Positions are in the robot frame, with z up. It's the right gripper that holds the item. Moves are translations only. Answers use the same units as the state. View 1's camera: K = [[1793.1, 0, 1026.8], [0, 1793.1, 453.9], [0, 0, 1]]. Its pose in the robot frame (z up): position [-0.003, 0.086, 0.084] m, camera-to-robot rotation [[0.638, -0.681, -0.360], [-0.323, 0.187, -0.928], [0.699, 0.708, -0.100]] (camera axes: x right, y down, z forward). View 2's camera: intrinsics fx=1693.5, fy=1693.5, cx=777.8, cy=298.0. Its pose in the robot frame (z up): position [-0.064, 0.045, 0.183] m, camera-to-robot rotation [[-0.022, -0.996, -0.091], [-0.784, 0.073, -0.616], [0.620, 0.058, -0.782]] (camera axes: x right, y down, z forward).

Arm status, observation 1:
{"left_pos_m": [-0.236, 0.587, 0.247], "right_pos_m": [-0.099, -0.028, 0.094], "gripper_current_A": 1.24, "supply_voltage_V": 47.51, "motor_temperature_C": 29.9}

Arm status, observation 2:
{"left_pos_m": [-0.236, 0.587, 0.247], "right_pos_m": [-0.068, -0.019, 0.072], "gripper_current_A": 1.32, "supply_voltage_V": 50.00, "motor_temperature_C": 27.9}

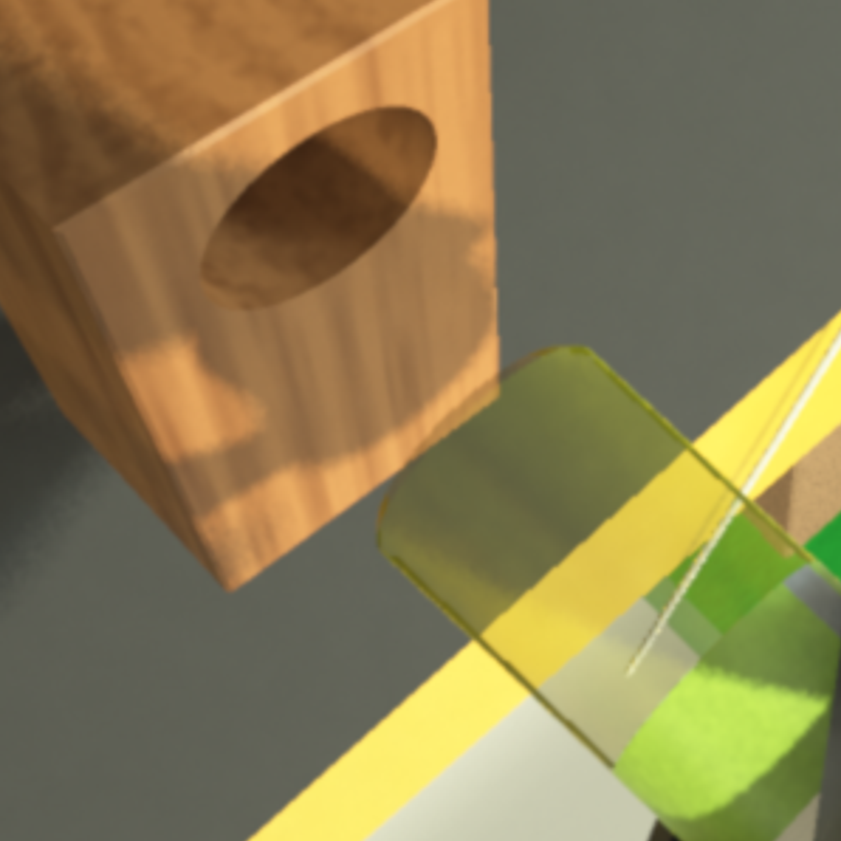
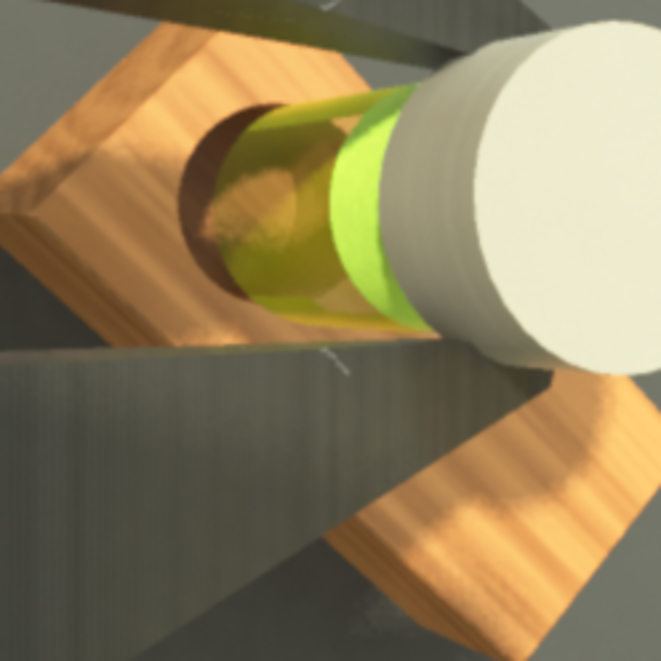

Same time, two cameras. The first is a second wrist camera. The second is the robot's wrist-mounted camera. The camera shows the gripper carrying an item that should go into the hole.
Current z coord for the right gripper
0.072 m
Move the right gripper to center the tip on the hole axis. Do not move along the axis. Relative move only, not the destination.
[0.000, -0.005, 0.000]
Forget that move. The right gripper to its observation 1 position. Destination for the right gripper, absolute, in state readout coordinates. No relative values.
[-0.099, -0.028, 0.094]
